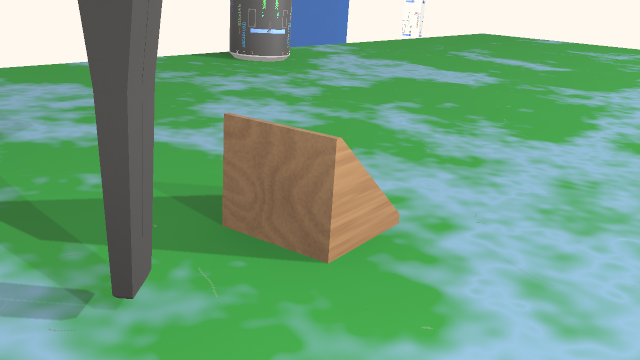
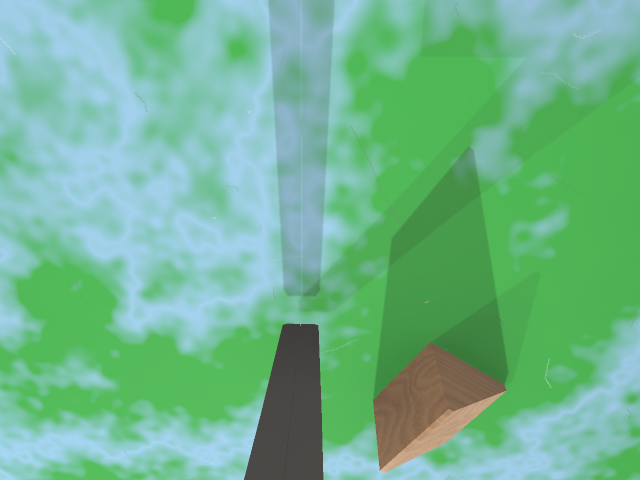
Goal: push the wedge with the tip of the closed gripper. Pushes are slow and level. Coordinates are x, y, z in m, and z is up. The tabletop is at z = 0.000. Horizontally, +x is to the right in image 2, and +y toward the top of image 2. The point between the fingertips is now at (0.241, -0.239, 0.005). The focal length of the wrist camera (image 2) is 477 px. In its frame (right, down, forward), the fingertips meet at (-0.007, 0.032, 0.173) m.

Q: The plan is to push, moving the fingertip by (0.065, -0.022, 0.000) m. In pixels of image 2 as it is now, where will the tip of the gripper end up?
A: (473, 377)

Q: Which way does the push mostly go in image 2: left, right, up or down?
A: right

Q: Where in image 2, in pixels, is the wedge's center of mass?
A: (432, 409)

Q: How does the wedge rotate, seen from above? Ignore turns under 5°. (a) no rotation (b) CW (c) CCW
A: b

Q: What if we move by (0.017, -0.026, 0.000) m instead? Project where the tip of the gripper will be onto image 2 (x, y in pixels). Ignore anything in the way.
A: (344, 381)

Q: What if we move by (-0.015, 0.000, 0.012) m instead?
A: (254, 349)
